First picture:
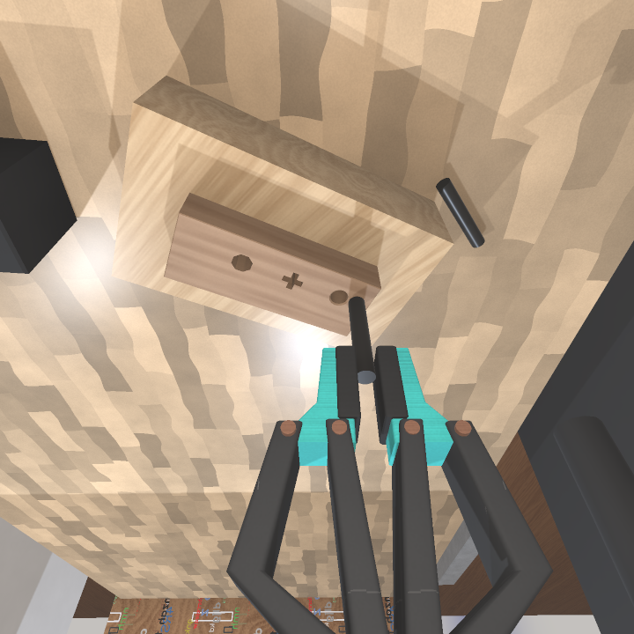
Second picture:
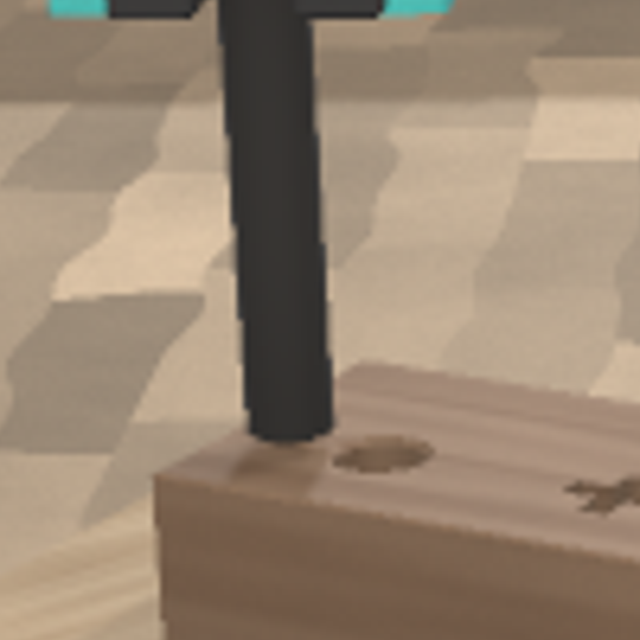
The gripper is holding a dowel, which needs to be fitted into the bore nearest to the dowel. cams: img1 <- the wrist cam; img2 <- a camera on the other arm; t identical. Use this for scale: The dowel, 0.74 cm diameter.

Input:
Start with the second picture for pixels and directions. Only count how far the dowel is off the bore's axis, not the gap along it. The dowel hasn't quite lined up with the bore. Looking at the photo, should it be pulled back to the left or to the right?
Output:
It should be pulled back to the right.

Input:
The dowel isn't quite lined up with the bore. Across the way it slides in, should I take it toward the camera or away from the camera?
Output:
toward
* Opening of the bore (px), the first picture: (339, 297)
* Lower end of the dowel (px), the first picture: (356, 303)
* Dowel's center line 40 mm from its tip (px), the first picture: (364, 369)
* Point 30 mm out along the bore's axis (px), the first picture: (342, 347)
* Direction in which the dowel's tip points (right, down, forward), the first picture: [-0.01, -0.64, 0.77]
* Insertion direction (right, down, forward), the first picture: [0.00, -0.68, 0.73]
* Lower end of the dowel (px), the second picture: (290, 426)
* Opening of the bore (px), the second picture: (379, 453)
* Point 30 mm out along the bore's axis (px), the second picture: (365, 93)
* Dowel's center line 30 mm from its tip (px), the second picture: (268, 72)
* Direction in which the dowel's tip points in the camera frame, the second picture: [0.05, 0.86, 0.51]
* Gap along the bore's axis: 1.8 mm
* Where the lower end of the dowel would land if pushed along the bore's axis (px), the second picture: (291, 447)
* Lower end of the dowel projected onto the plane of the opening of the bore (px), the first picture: (356, 300)
